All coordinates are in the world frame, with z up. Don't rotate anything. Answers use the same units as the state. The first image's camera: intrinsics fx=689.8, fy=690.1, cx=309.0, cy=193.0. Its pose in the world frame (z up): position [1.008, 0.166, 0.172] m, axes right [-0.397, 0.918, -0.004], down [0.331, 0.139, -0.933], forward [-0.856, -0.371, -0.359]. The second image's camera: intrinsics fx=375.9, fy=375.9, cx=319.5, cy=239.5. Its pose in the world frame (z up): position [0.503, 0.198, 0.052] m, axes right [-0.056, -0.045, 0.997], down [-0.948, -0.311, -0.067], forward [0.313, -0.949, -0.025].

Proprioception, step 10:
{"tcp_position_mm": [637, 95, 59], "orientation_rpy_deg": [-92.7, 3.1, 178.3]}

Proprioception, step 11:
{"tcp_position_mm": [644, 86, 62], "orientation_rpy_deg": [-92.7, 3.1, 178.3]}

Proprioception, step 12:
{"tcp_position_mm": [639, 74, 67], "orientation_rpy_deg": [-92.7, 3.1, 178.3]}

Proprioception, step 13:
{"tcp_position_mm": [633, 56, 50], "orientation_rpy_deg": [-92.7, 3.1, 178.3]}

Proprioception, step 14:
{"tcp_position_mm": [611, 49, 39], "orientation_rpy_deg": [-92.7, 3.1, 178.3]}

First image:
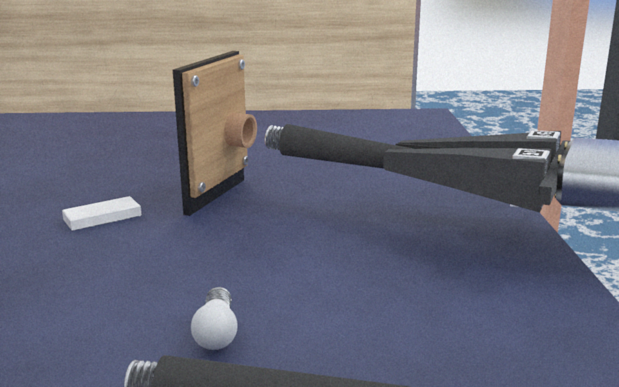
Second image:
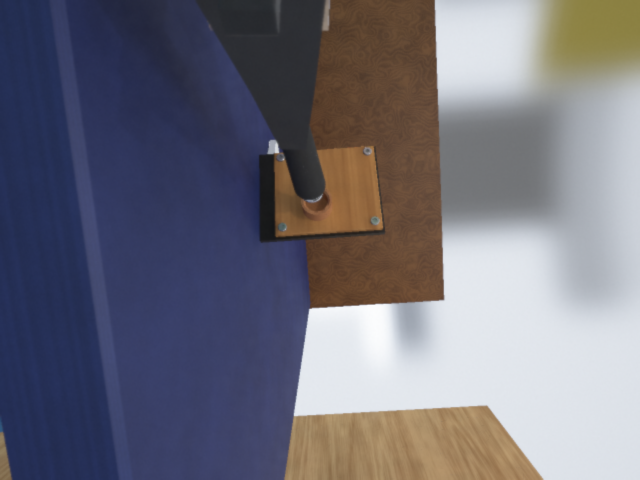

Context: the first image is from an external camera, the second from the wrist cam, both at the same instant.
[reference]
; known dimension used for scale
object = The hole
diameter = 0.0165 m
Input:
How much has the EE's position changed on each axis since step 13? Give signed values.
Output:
[-22, -7, -11]
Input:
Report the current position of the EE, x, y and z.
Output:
[611, 49, 39]
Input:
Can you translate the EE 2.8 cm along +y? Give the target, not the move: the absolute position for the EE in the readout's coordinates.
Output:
[611, 77, 39]
